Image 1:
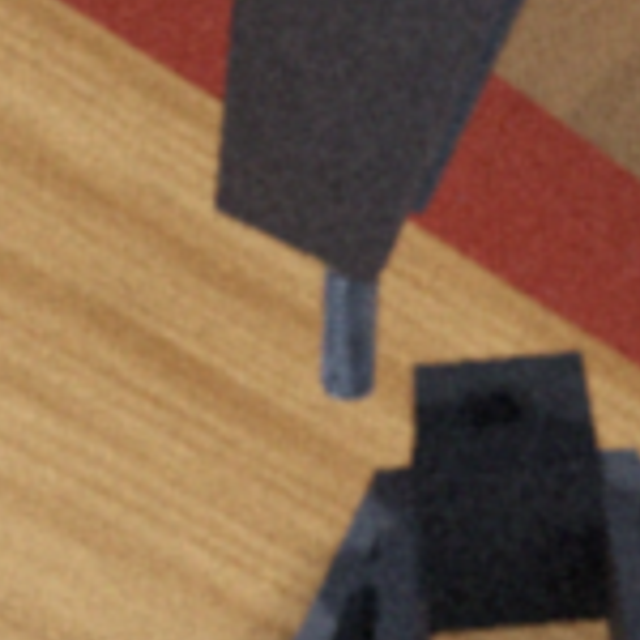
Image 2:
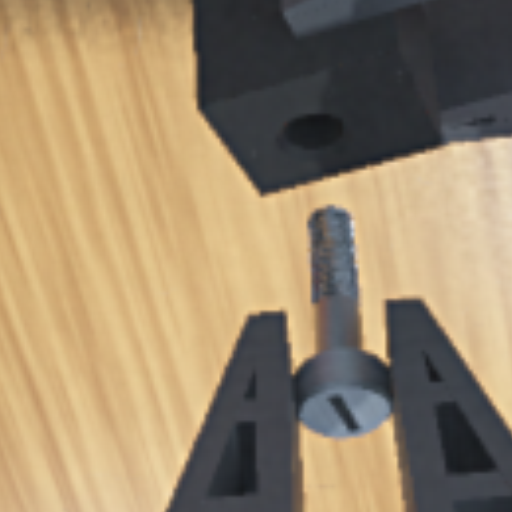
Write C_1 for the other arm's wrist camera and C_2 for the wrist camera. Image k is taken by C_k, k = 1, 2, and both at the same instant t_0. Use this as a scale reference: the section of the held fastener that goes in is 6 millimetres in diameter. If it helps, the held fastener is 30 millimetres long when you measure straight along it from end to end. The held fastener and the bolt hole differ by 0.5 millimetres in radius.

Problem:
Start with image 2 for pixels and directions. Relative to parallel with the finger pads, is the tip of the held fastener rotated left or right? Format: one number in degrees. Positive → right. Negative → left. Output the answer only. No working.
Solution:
1
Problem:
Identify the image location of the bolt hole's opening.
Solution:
[314, 138]
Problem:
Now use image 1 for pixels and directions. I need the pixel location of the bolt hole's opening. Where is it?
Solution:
[490, 403]
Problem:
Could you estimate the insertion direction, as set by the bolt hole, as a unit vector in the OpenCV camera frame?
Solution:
[0.08, 0.78, 0.62]
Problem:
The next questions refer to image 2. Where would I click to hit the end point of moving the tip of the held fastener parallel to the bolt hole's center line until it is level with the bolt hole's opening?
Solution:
[329, 212]
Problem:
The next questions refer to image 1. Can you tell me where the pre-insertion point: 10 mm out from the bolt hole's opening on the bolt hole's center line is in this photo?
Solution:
[483, 317]
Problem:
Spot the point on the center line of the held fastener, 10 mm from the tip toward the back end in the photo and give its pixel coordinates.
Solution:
[350, 305]
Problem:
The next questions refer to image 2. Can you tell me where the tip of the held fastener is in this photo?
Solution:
[330, 220]
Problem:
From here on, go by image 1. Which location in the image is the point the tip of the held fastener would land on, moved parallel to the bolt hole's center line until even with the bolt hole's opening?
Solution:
[349, 398]
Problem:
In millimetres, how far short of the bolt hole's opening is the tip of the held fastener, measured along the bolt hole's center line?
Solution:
1.3 mm
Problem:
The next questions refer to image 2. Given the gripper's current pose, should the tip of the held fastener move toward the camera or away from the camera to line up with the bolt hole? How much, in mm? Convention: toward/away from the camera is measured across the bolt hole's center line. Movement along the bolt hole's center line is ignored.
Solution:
toward, 15.6 mm
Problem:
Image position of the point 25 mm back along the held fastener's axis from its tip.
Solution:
[342, 379]
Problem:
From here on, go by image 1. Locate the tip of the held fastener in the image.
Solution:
[347, 388]
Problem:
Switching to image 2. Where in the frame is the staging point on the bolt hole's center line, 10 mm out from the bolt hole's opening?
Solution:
[320, 210]
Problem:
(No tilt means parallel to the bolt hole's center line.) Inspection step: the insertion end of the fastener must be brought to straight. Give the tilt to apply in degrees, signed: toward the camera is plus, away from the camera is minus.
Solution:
10°
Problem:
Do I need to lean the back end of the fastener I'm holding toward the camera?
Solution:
No.
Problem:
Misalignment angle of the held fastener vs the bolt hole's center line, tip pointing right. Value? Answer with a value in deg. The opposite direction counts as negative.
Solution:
1
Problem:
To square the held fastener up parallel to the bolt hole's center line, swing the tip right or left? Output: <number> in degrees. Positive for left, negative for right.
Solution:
1
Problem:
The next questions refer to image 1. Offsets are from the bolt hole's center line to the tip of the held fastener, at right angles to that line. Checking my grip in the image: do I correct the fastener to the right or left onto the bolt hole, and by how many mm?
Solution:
Right, 14.9 mm
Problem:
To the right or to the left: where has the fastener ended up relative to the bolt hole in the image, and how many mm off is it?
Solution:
To the left, 14.9 mm
